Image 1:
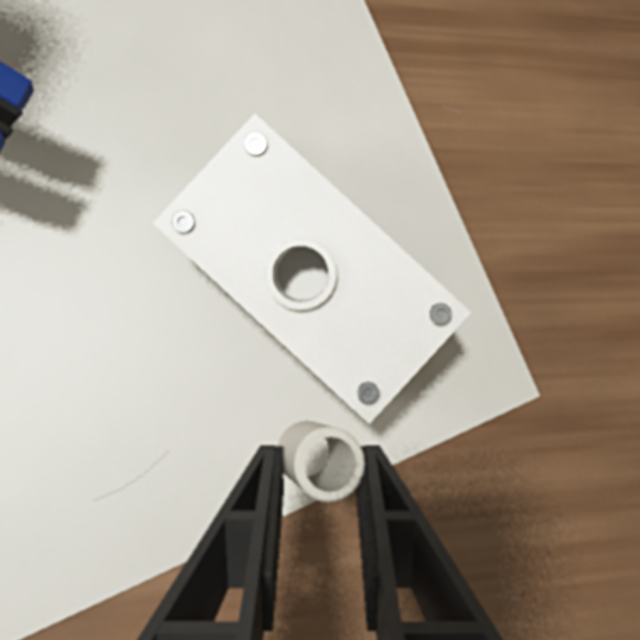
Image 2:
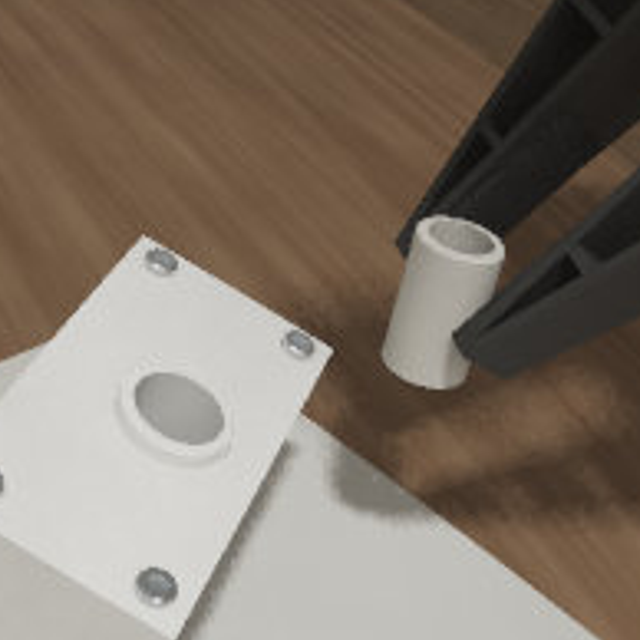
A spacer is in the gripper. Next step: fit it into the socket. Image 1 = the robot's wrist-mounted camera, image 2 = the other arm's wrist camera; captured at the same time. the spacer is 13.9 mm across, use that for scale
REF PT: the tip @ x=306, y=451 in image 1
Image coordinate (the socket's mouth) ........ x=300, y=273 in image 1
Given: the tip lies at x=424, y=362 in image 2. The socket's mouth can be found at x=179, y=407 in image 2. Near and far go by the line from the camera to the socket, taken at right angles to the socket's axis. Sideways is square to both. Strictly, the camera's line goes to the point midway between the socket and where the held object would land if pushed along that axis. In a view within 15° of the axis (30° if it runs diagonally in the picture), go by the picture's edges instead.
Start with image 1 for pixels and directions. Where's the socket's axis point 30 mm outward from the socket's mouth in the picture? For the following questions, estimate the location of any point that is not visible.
x=295, y=274
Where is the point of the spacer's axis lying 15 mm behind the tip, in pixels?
x=321, y=459
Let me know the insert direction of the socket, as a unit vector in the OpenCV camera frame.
[0.00, 0.03, 1.00]
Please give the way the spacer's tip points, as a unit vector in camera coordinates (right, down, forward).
[-0.22, 0.19, 0.96]
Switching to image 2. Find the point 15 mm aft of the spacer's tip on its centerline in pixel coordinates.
x=448, y=282
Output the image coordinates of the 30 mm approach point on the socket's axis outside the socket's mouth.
x=265, y=256
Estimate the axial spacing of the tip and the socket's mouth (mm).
10.4
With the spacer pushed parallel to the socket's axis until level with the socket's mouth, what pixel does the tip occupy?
x=392, y=406
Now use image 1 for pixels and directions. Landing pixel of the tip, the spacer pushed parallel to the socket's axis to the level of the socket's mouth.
x=307, y=439
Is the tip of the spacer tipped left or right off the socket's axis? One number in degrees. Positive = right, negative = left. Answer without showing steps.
-13
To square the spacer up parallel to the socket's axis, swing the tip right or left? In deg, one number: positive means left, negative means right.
-13
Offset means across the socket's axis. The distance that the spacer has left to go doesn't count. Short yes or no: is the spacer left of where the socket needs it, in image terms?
No
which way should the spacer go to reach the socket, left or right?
left
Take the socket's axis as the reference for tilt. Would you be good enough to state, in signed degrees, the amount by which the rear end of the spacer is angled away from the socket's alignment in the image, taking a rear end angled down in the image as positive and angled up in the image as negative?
-10°
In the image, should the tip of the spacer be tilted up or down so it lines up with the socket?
up
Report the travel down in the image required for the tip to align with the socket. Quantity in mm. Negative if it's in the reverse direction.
-40.5
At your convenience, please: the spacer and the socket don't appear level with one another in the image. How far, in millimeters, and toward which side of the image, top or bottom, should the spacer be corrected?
Toward the top, 40.5 mm
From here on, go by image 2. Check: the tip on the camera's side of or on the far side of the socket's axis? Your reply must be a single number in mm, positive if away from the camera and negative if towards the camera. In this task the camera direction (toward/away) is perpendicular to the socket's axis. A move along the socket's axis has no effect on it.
30.0
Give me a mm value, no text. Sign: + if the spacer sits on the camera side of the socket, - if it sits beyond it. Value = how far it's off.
-30.0
